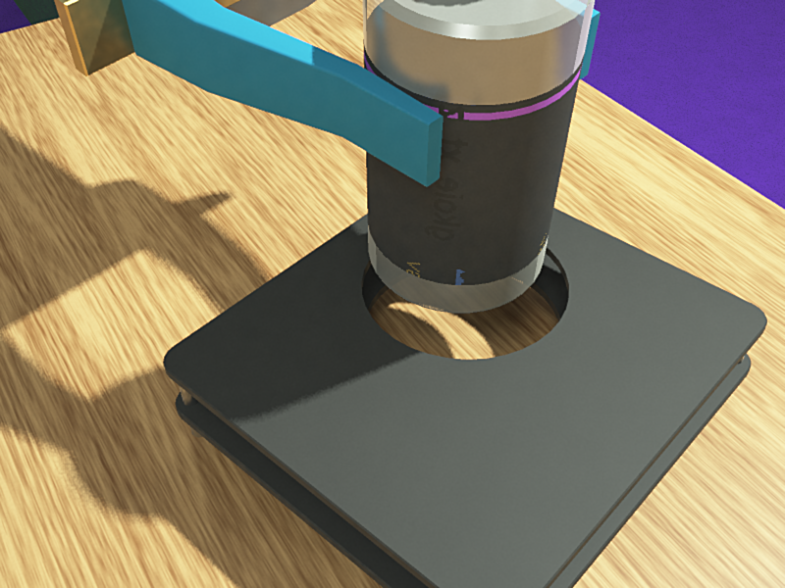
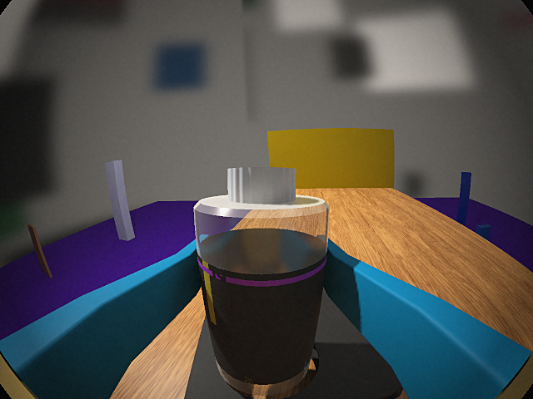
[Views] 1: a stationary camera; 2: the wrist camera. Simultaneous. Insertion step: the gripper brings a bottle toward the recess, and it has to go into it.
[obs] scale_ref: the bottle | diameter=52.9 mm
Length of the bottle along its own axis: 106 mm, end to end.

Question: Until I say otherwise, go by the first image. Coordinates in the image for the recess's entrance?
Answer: [464, 282]
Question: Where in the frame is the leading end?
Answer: [455, 249]
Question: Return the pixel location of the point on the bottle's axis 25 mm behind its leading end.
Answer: [460, 189]
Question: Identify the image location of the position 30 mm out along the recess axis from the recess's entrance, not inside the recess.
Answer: [468, 204]
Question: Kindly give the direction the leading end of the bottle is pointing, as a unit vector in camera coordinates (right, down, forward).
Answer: [0.00, 0.65, 0.76]
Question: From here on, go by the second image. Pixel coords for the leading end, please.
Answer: [263, 360]
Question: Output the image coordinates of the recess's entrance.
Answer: [268, 357]
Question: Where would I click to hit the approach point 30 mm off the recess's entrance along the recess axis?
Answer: [265, 329]
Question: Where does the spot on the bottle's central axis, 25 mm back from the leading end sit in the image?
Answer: [262, 332]
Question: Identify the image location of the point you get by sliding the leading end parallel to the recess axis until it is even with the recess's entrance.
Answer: [264, 366]
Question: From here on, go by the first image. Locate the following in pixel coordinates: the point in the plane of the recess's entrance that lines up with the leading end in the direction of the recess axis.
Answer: [454, 268]
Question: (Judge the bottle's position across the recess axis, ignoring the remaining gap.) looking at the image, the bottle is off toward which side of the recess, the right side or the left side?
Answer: the left side
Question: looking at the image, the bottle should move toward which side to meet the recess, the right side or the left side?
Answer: the right side
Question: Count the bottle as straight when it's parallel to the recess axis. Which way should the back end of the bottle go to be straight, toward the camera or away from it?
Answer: Away from the camera, by 6°.
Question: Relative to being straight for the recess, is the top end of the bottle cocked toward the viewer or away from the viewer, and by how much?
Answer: Toward the viewer, 6°
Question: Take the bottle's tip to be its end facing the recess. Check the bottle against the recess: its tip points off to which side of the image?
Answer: Left
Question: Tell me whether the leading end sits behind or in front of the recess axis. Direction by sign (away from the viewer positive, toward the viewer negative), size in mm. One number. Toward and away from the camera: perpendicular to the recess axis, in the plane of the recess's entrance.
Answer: 7
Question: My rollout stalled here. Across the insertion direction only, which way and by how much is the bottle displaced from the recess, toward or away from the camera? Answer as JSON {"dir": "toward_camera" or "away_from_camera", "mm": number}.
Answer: {"dir": "away_from_camera", "mm": 7}
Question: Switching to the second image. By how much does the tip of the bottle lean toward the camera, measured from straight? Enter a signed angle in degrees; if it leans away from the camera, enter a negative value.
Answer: 5°
